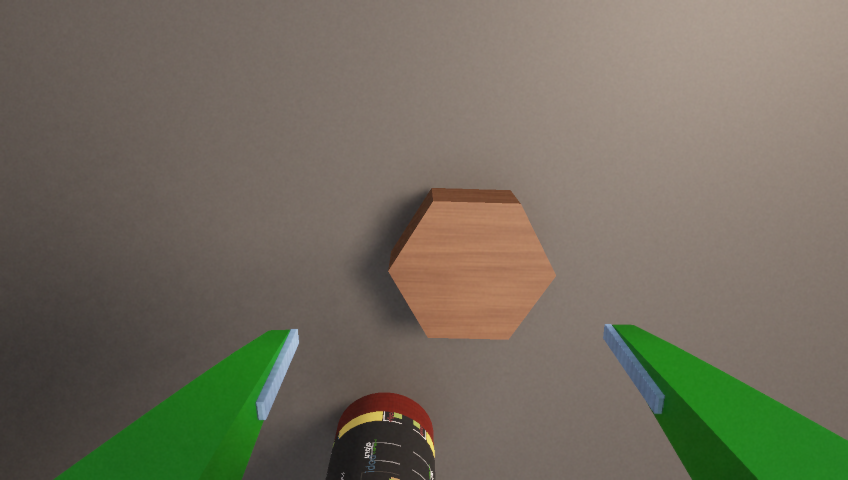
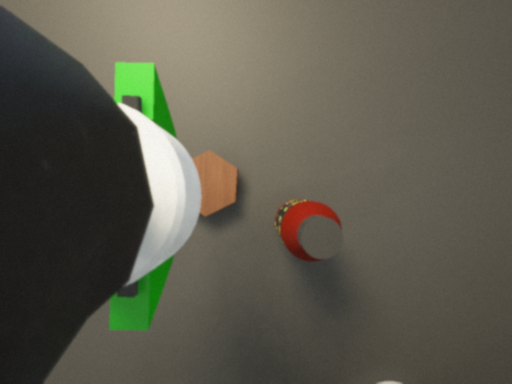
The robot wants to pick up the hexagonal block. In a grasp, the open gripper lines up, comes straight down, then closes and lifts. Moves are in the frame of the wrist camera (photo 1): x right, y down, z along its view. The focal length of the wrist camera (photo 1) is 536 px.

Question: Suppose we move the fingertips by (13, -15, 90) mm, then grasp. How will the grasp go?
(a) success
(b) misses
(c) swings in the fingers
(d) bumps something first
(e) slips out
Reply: a
